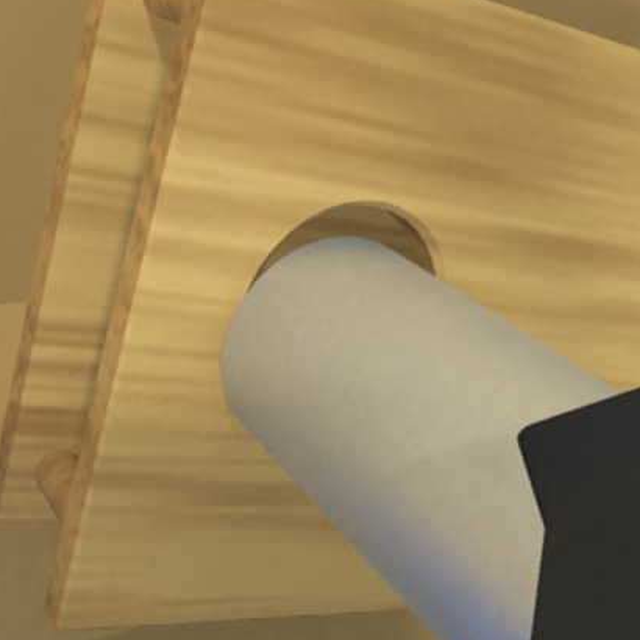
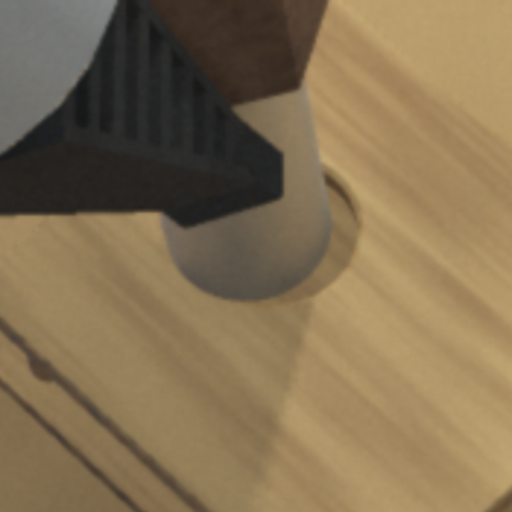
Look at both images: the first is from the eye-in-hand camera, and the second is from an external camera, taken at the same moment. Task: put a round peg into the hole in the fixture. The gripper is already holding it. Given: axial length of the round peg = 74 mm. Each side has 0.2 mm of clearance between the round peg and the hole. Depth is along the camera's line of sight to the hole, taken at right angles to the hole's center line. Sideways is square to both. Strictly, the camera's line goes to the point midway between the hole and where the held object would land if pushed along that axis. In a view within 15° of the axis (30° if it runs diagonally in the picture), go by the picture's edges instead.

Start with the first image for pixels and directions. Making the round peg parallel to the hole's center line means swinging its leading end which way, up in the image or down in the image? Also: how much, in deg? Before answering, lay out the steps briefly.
Leading end at [324, 345]
20 mm back along its center line: [465, 462]
If it were straight, that would be at [472, 452]
The difference has a component of 12.3 px down in the image
At about 14.29 px/mm, that's 12.3 / 14.29 = 0.9 mm
Its rear end leans asin(0.9 / 20) = 3° that way, so its leading end points up in the image
Final answer: 3° down
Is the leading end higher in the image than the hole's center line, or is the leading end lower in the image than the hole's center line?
Lower
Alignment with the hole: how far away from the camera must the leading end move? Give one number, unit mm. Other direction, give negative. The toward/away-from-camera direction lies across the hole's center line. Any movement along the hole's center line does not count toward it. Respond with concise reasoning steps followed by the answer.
The first image: leading end at [324, 345], hole at [346, 320]
The second image: leading end at [248, 227], hole at [273, 228]
Let g be the gap along the axis, d the offset away from the first image's camera, and s the offset downward in the first image
s ≈ 2.8 mm
In the first image it looks -0.3 mm out along the axis: 0.64 g + 0.77 d - 0.02 s = -0.3
In the second image it looks 0.4 mm out along the axis: 0.5 g - 0.84 d - 0.21 s = 0.4
Solving: g = 0.6 mm, d = -0.8 mm
Final answer: 0.8
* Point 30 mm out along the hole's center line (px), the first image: [599, 490]
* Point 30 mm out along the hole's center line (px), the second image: [255, 91]
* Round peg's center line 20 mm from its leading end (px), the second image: [229, 142]
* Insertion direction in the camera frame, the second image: [-0.01, 0.35, 0.94]
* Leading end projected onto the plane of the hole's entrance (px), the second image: [249, 230]
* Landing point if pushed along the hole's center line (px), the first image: [321, 342]
